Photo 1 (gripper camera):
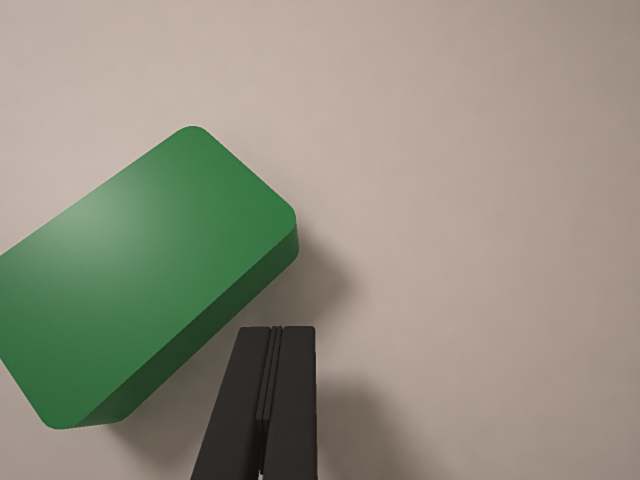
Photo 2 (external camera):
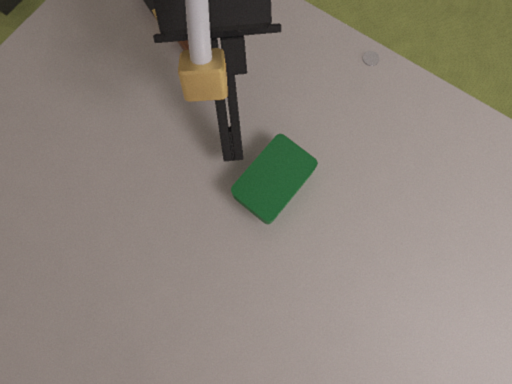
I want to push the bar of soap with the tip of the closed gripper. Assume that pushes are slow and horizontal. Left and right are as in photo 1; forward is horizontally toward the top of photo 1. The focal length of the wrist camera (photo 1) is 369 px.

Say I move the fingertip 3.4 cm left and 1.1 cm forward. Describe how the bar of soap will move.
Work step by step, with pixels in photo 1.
The push goes from [278, 348] to [162, 308].
In photo 1, it goes mostly left.
The center of mass is at [154, 265]. Projected to the push's height, it's at [148, 261].
The push's line passes below the center of mass.
Pushing left, below the center of mass, turns it clockwise.
Answer: It slides, and turns clockwise by about 20° (seen from above).
